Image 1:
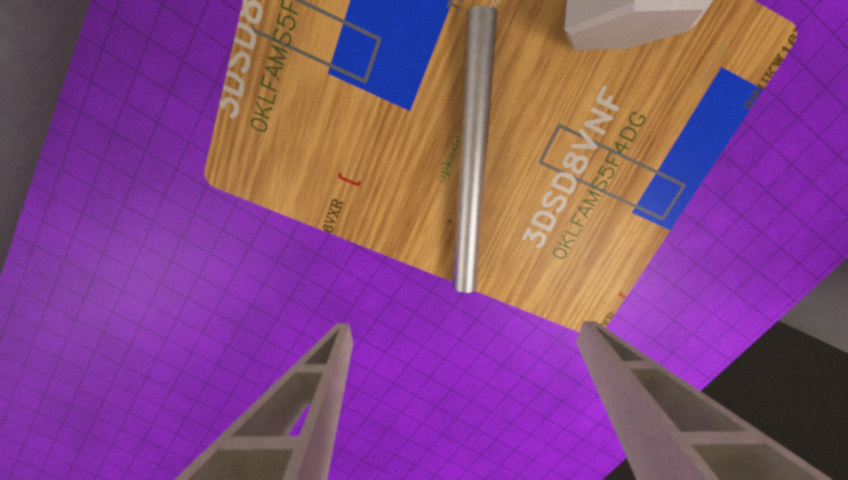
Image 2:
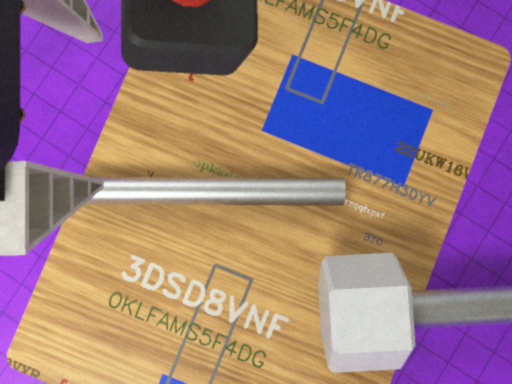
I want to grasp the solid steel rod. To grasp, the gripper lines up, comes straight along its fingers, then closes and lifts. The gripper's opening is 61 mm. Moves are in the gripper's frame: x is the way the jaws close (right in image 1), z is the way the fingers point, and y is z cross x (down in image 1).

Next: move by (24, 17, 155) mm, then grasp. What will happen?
It's held firmly, and lifts cleanly.

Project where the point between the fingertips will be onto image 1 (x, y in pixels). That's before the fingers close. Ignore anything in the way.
(470, 185)

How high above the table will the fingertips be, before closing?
7 mm
